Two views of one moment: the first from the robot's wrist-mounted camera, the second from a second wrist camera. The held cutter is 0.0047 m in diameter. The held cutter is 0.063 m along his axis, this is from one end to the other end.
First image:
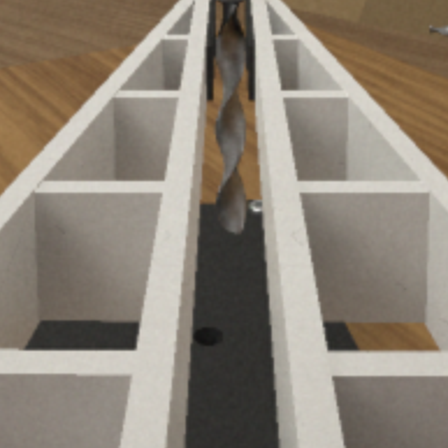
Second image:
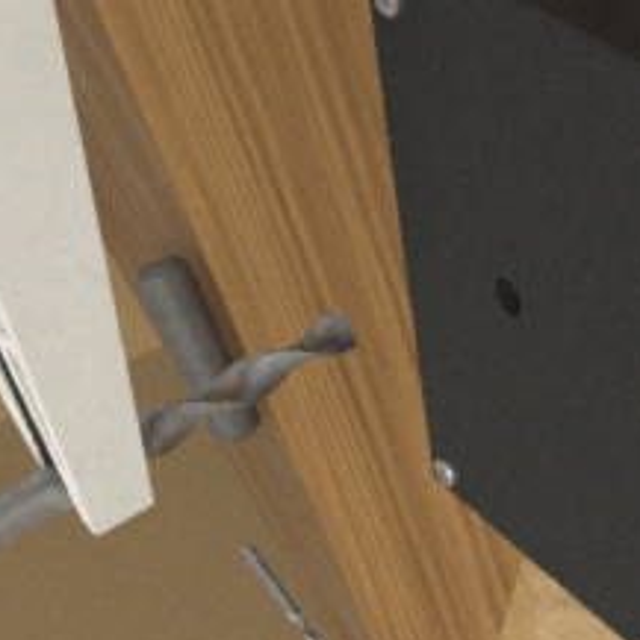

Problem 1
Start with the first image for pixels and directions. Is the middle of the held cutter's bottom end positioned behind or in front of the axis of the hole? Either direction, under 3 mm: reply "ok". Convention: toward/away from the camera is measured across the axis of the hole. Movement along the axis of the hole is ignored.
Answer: In front
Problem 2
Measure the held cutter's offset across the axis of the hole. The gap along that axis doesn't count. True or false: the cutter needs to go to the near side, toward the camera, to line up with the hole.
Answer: False
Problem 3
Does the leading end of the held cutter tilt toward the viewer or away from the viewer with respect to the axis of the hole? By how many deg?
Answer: Toward, 1°
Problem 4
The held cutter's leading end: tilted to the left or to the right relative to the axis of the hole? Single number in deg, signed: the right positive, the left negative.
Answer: +1
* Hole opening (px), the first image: [208, 336]
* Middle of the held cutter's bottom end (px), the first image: [231, 227]
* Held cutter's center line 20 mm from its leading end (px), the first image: [230, 98]
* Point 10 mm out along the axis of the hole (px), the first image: [208, 277]
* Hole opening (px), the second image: [507, 297]
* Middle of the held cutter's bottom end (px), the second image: [347, 327]
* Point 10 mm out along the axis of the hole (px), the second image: [441, 333]
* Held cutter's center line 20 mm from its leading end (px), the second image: [194, 412]
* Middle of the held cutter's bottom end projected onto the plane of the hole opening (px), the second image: [491, 251]
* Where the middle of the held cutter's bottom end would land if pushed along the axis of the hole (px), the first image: [230, 353]
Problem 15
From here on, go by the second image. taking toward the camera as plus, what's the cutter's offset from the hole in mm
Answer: +1.3 mm
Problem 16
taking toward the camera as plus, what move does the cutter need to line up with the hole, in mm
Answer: -1.3 mm
